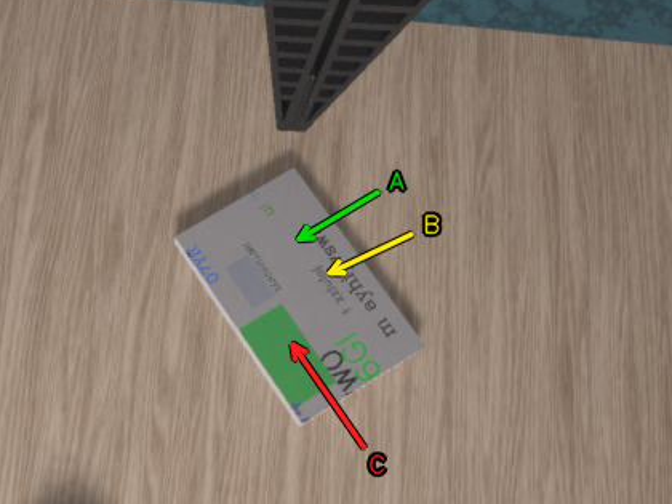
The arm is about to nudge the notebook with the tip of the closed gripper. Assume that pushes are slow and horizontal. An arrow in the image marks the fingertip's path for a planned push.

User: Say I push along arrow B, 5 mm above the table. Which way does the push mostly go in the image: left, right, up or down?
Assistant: left

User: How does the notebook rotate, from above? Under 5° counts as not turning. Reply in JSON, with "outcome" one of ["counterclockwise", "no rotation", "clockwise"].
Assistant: {"outcome": "no rotation"}
